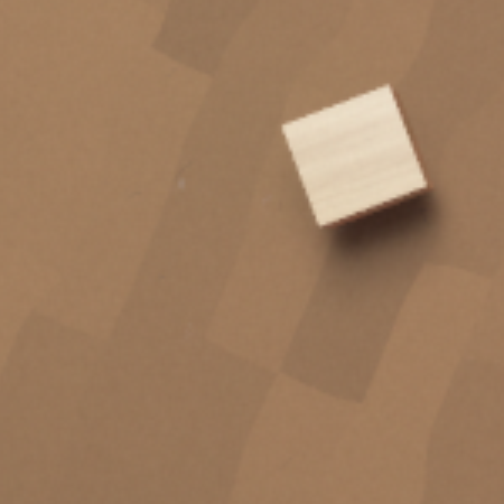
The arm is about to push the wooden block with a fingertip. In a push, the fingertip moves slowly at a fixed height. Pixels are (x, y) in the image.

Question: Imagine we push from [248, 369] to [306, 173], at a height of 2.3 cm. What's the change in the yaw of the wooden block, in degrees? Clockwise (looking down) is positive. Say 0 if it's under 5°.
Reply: 10
